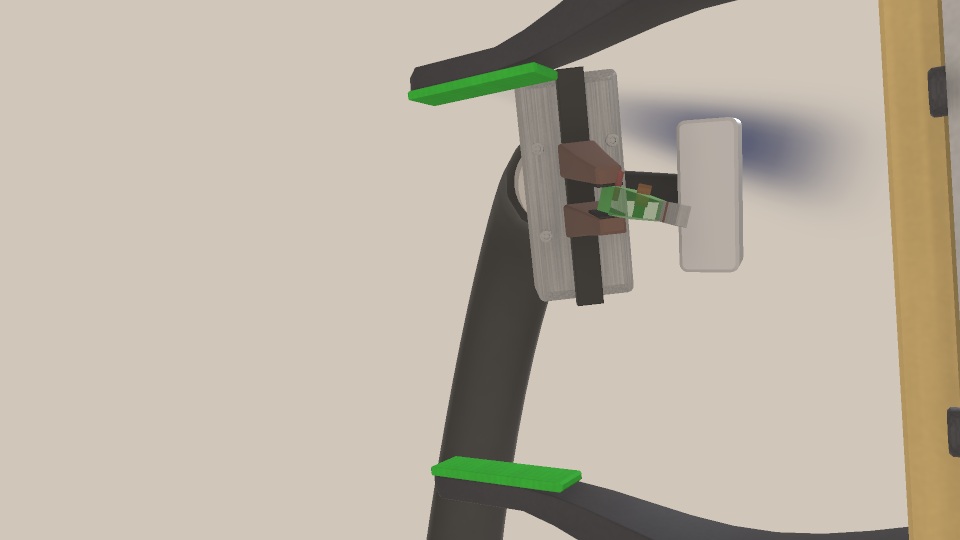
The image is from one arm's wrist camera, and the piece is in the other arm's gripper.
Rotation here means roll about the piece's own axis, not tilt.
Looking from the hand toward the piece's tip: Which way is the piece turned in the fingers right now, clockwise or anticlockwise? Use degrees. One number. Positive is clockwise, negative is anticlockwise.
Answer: -18

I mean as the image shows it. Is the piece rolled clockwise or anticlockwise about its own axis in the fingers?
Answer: clockwise

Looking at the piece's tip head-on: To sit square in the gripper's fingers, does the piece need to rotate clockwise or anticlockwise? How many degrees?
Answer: anticlockwise, 18°

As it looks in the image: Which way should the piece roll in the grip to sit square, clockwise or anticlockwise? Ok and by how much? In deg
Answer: anticlockwise, 18°
